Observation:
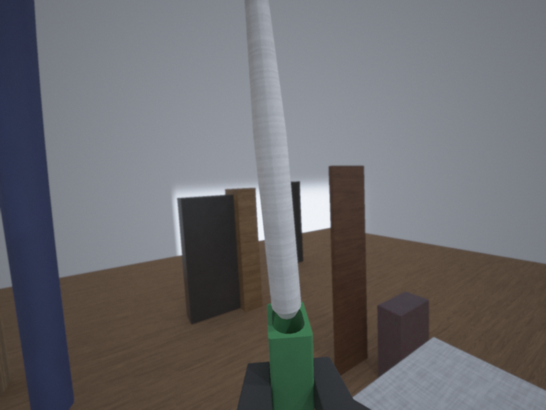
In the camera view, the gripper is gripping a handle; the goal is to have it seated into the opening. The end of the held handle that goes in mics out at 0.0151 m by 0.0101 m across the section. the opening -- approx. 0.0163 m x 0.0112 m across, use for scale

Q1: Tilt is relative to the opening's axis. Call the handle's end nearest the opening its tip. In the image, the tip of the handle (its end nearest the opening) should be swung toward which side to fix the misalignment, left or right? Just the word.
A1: left
